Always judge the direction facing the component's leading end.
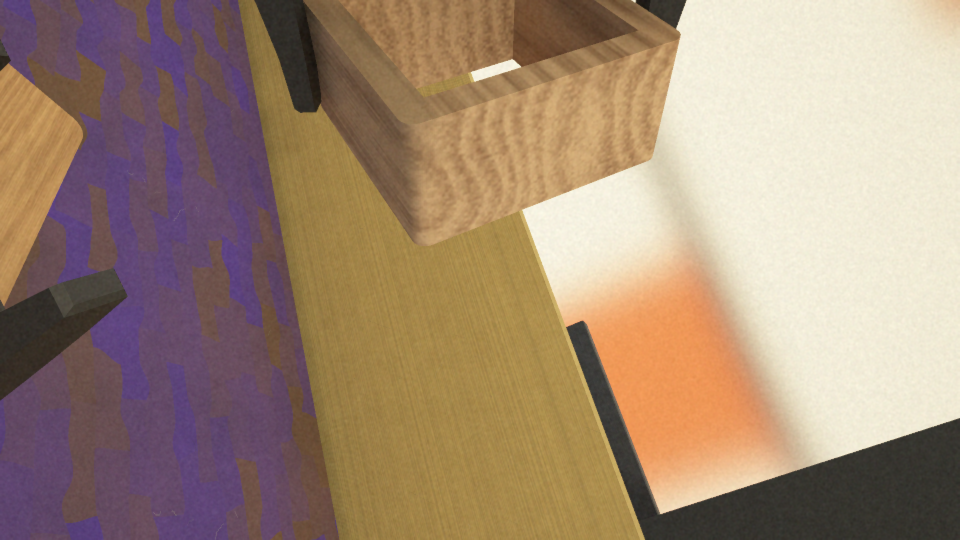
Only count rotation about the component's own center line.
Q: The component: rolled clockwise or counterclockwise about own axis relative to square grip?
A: Clockwise

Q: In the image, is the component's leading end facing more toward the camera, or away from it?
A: Away
